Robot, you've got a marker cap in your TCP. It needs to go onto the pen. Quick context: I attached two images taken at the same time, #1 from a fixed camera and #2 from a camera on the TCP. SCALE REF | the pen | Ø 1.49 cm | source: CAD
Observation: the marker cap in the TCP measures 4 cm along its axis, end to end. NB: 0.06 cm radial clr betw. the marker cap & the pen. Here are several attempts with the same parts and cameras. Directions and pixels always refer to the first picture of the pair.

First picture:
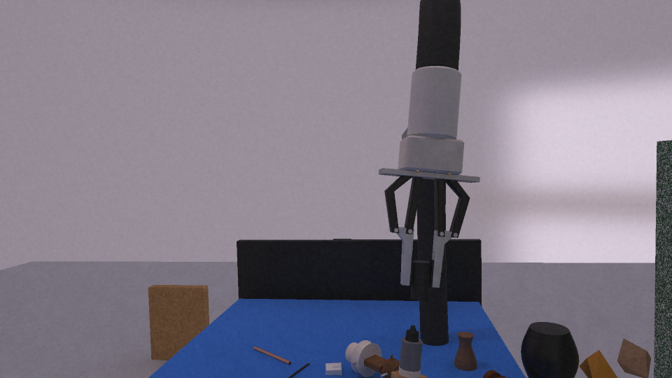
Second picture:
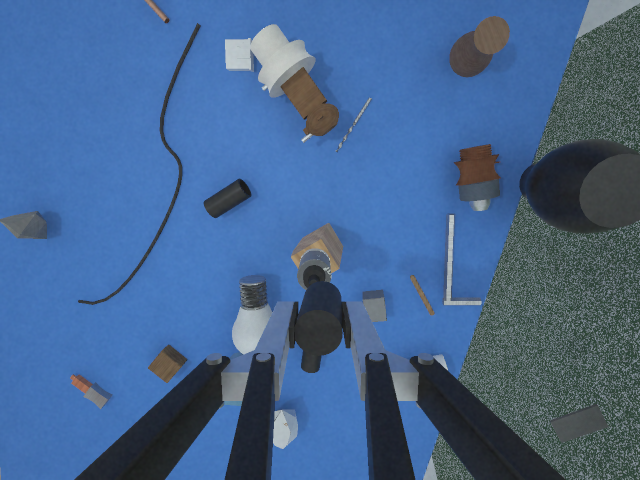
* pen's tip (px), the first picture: (413, 325)
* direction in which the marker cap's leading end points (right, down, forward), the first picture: [-0.03, 1.00, -0.02]
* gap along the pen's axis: 2.88 cm

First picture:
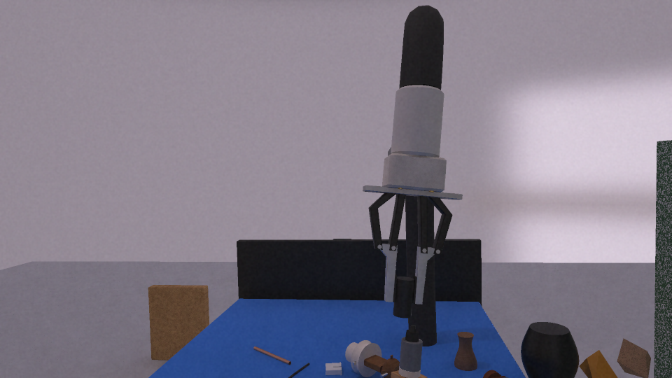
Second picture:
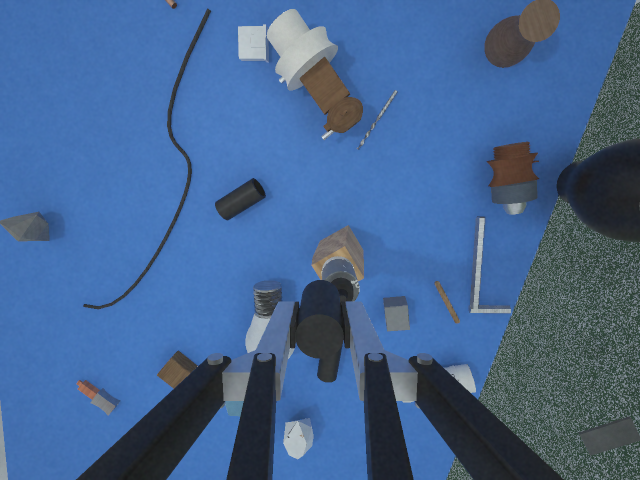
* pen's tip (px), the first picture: (413, 325)
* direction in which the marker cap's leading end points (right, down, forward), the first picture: [-0.08, 1.00, 0.01]
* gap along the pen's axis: 0.90 cm

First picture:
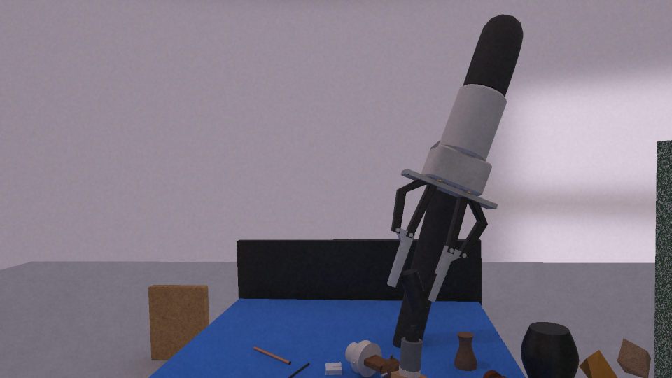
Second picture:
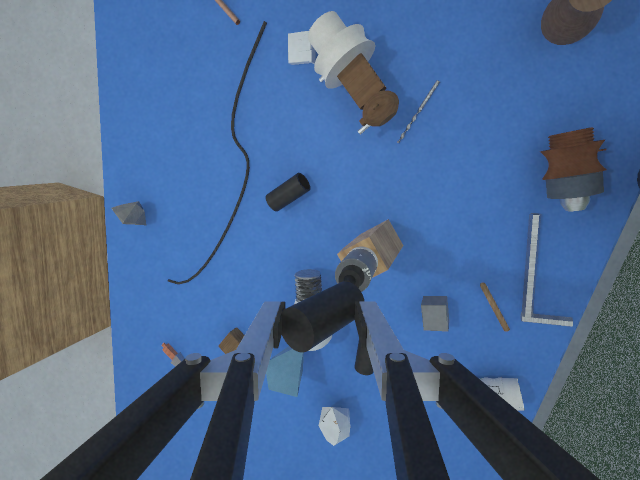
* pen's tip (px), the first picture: (413, 325)
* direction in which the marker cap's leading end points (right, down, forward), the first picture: [0.29, 0.96, 0.03]
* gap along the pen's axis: 2.00 cm
